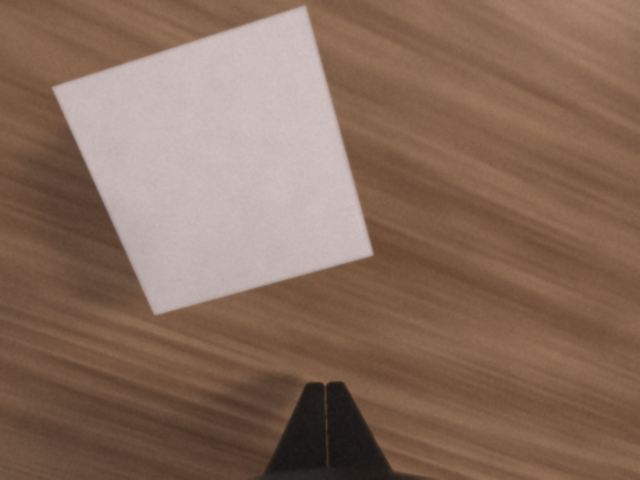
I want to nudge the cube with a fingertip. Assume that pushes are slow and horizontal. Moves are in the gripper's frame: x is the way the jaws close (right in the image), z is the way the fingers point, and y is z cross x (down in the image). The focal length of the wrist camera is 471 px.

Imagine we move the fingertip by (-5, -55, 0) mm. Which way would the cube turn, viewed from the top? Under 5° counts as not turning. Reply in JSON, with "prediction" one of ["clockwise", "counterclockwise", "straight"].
{"prediction": "counterclockwise"}
